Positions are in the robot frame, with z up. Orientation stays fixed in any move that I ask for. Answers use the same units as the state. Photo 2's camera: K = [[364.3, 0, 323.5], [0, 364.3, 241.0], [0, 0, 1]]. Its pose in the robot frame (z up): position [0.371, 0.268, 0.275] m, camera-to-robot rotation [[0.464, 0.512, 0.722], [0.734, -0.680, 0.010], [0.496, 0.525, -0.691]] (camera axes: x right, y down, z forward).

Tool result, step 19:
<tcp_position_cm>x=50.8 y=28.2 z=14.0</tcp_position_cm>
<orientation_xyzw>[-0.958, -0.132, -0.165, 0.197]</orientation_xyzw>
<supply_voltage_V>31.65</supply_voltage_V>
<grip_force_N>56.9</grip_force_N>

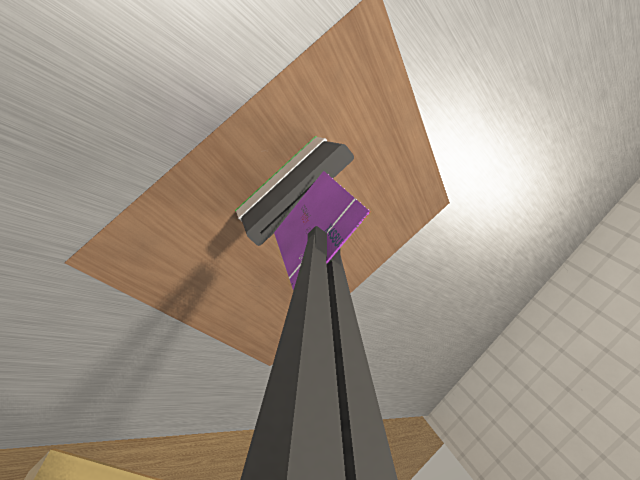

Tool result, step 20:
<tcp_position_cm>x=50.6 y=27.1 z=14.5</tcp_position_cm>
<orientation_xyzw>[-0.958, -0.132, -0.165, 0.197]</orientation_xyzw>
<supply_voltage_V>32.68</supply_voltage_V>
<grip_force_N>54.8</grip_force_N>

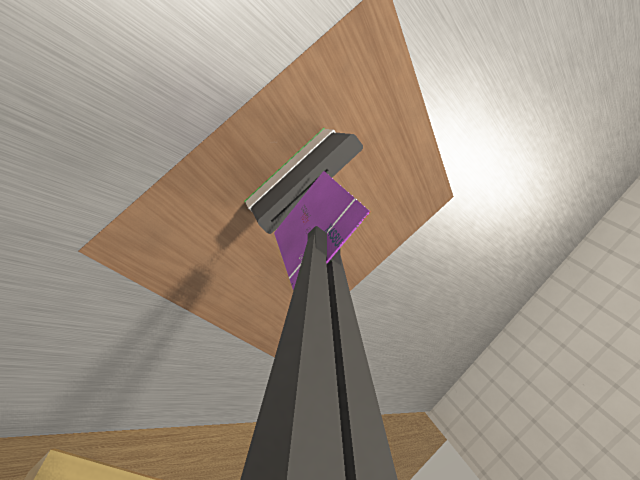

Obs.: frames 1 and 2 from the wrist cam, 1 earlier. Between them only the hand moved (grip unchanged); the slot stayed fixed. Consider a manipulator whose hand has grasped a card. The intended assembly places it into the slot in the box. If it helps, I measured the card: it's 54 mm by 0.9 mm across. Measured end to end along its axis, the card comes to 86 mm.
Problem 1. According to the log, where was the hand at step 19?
x=50.8 y=28.2 z=14.0
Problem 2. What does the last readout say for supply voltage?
32.68 V
